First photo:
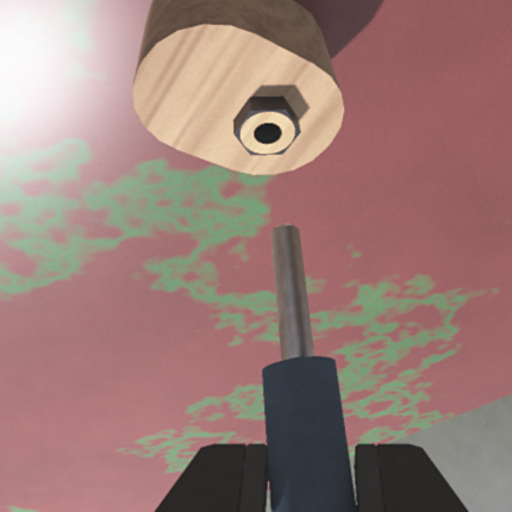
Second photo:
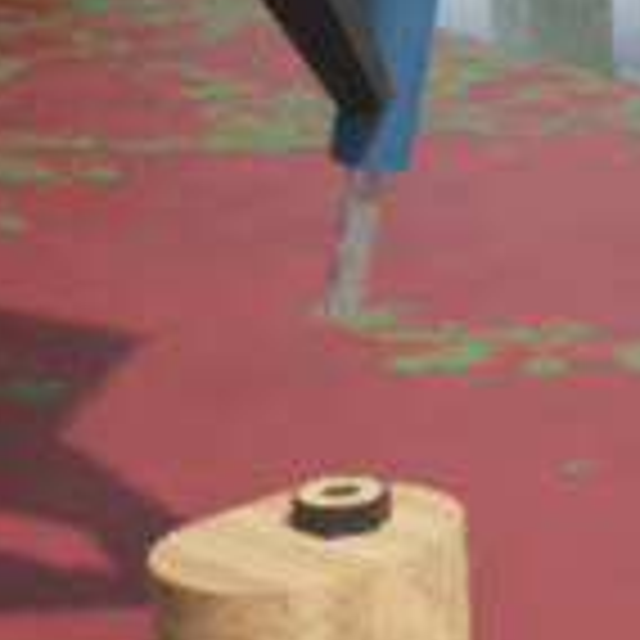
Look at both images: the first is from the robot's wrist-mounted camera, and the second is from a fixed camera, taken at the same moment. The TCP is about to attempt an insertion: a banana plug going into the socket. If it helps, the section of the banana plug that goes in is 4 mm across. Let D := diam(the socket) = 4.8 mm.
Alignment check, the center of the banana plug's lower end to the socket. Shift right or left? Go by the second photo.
Left
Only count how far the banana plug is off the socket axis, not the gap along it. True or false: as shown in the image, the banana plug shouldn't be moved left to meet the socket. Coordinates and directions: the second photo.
False
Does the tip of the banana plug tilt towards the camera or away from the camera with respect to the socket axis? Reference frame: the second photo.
Away
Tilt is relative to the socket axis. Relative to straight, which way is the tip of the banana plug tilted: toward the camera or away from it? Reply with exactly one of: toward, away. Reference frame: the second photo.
away
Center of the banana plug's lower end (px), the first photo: [284, 228]
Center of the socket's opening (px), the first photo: [267, 133]
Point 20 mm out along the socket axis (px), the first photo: [279, 227]
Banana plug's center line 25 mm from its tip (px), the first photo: [305, 434]
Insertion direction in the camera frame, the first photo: [-0.14, -0.64, 0.75]
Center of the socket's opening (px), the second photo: [340, 491]
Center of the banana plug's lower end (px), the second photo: [341, 319]
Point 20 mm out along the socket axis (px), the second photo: [330, 314]
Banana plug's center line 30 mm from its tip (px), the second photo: [387, 53]
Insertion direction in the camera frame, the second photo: [0.03, 0.98, 0.17]
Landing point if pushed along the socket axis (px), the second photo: [351, 489]
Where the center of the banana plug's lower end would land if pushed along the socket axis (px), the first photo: [272, 137]
